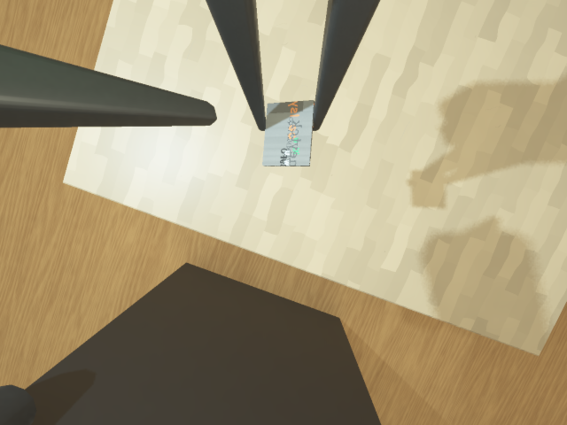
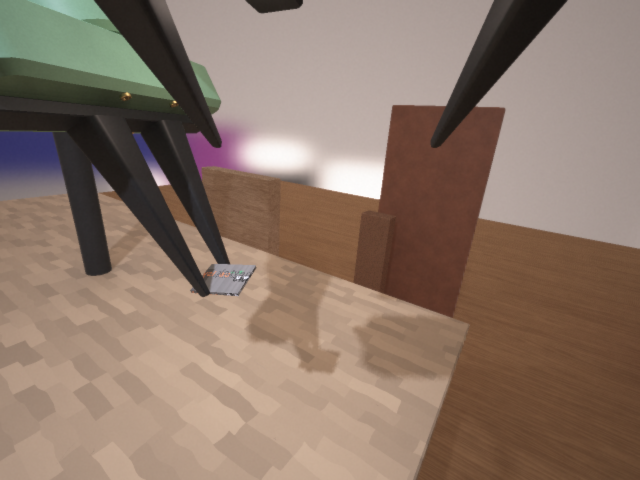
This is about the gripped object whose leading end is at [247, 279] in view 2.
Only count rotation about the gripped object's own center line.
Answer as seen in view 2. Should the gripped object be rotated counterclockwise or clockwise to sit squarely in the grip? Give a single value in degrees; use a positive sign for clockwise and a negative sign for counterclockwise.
+18
